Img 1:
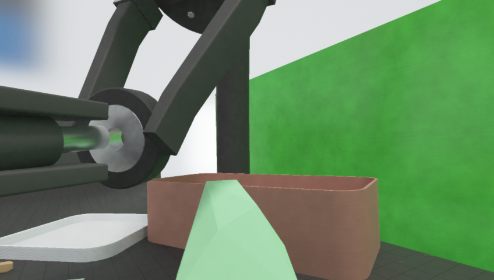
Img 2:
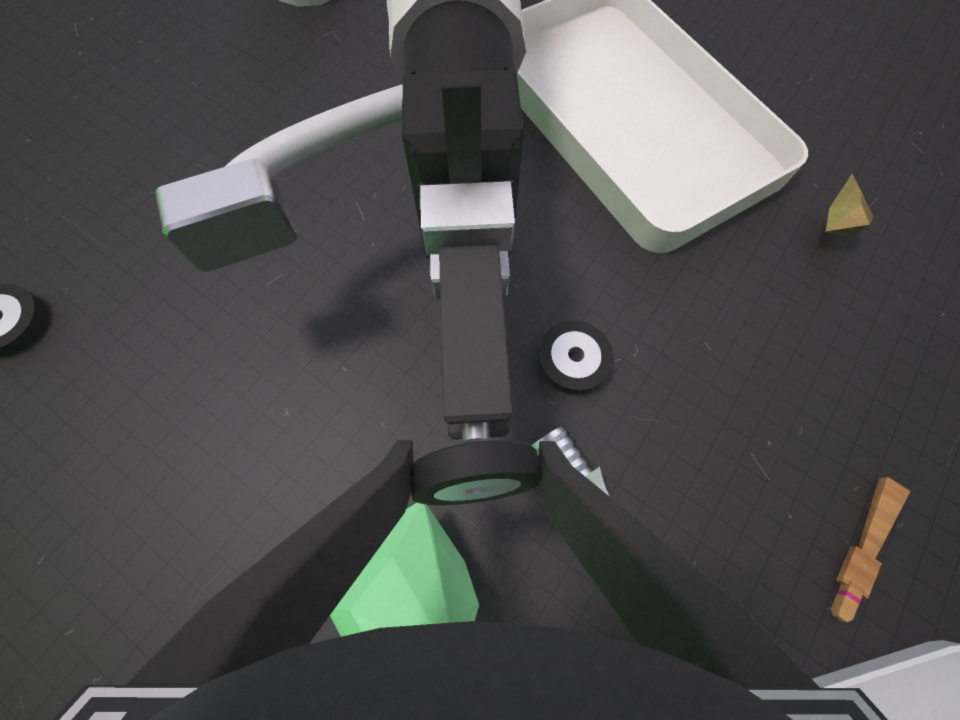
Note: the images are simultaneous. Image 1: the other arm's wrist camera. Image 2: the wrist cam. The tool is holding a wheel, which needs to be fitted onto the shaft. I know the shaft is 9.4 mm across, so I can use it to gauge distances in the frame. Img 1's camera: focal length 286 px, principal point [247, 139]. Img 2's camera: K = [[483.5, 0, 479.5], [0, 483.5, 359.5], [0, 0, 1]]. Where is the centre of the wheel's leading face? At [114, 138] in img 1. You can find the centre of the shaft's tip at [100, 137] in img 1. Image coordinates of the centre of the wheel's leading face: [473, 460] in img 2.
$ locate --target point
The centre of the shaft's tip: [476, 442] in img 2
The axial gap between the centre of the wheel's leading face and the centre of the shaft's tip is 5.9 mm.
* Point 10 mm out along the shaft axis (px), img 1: [119, 135]
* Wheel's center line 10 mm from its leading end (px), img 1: [130, 137]
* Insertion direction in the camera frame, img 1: [-0.34, 0.06, -0.94]
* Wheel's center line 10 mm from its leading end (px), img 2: [477, 490]
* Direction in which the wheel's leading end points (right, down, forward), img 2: [-0.14, -0.89, 0.44]
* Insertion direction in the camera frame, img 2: [-0.05, -0.90, 0.44]
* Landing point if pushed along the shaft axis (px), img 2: [472, 443]
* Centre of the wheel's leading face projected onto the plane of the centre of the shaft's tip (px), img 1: [103, 139]
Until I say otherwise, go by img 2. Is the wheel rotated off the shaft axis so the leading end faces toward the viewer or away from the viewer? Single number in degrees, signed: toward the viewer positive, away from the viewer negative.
0
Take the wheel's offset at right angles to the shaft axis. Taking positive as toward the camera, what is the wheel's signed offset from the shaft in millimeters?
-1.0 mm
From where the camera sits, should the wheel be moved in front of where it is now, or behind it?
in front
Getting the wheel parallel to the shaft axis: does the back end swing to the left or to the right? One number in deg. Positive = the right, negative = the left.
-5
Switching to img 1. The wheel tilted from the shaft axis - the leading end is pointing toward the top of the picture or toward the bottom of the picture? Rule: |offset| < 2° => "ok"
ok
